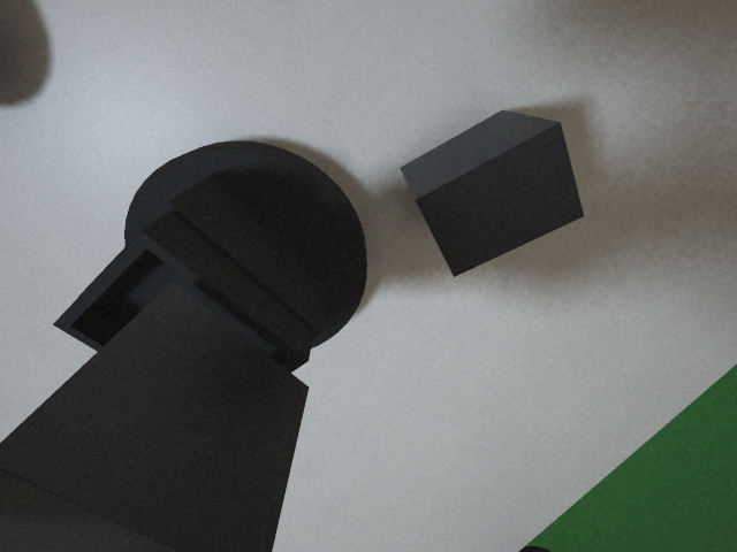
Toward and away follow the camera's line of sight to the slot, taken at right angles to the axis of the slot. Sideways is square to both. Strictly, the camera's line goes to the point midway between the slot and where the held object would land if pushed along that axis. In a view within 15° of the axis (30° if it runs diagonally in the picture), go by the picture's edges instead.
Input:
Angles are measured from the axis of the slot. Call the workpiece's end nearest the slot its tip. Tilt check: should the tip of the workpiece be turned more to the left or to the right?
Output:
left
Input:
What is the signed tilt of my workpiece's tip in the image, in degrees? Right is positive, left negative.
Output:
3°
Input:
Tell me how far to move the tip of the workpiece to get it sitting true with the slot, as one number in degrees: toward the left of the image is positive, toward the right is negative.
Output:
3°
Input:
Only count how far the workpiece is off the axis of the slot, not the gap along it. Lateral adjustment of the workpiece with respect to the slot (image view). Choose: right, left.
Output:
Left
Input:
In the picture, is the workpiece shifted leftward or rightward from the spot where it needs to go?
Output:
It's shifted rightward.
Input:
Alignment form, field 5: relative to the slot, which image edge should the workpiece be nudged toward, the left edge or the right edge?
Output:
Left edge
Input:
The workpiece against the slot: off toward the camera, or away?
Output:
toward the camera
